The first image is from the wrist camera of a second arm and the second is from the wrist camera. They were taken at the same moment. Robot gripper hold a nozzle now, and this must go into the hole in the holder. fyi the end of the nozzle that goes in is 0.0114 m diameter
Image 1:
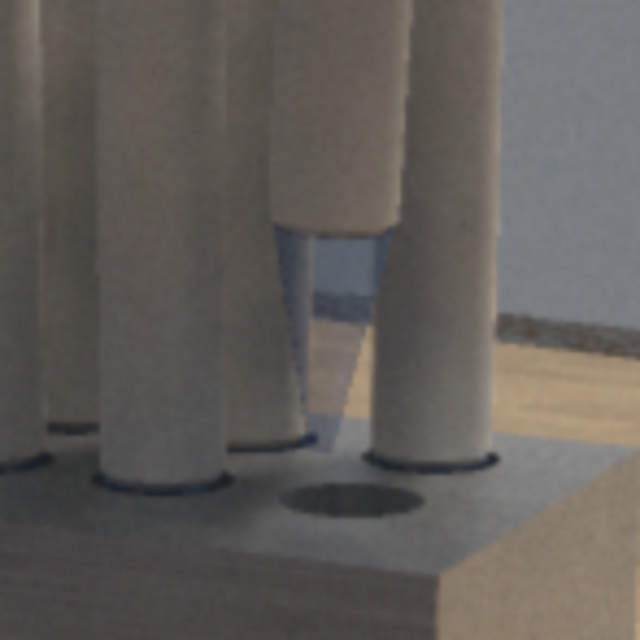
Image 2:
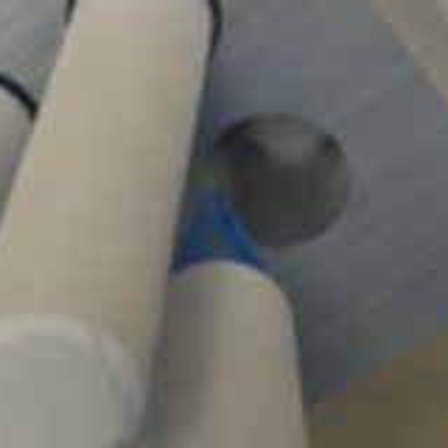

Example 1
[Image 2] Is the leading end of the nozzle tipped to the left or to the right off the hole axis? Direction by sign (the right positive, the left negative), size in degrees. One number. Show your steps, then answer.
Leading end at [211, 200]
30 mm back along its center line: [219, 371]
If it were straight, that would be at [186, 370]
The difference has a component of 33.4 px to the right
At about 12.68 px/mm, that's 33.4 / 12.68 = 2.6 mm
Its back end leans asin(2.6 / 30) = 5° that way, so its leading end points to the left
Answer: -5
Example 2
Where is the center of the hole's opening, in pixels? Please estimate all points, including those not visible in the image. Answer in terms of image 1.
[351, 500]
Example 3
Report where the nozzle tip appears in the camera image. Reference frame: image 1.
[320, 449]
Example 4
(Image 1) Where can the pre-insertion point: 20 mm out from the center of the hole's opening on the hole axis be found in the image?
[354, 293]
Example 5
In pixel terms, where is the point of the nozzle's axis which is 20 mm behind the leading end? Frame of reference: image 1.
[331, 247]
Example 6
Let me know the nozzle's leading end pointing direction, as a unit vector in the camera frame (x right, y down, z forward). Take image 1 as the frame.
[-0.05, 0.94, 0.35]
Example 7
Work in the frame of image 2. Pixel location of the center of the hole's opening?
[275, 181]
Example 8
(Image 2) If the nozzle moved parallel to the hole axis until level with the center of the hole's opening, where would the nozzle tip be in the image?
[214, 182]
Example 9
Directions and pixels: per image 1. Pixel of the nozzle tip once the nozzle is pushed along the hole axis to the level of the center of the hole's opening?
[320, 488]
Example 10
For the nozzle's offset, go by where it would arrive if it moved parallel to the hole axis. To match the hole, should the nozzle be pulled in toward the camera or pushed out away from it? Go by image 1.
Pulled in
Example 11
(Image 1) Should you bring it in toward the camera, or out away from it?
In toward the camera
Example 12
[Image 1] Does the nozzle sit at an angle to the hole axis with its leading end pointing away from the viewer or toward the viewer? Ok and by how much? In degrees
4 degrees away
